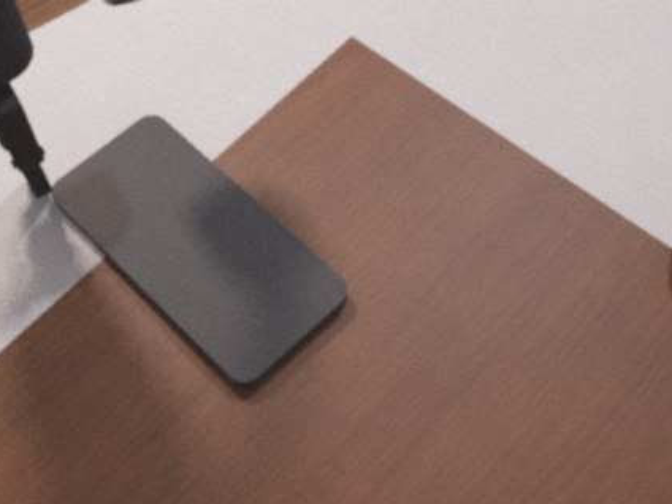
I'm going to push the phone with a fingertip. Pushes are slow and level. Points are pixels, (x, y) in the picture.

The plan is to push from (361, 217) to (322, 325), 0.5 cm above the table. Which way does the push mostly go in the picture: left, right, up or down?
down

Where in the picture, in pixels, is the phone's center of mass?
(195, 242)

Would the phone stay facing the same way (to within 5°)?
No.
